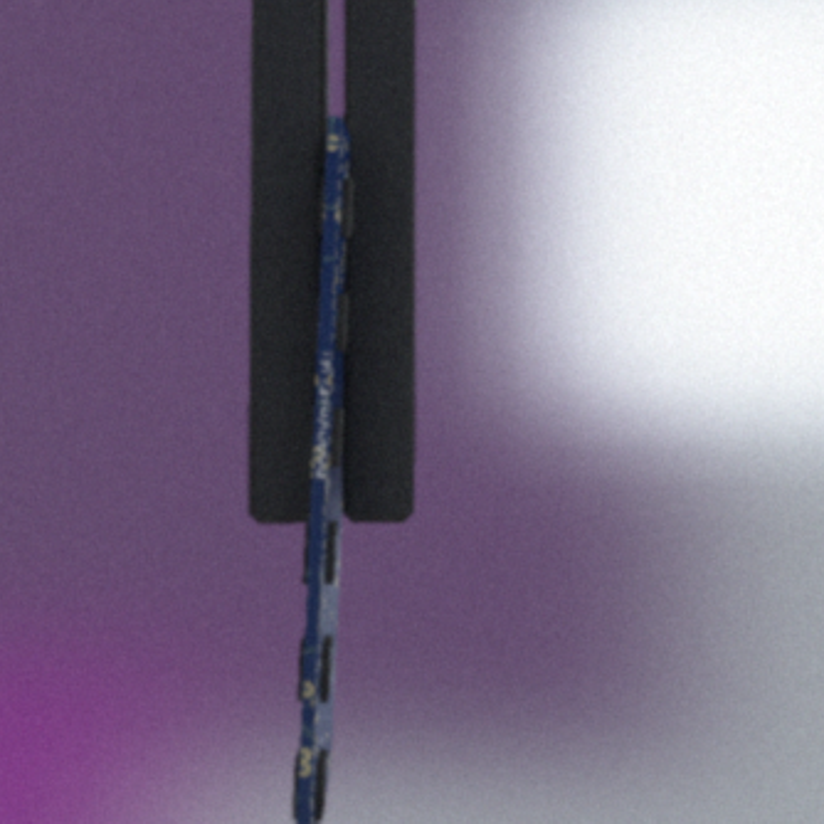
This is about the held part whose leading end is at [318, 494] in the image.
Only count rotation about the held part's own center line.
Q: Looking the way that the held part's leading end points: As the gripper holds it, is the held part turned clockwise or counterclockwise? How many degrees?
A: counterclockwise, 2.3°
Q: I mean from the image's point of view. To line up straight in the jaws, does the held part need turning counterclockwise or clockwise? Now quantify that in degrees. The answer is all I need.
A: counterclockwise, 2.3°
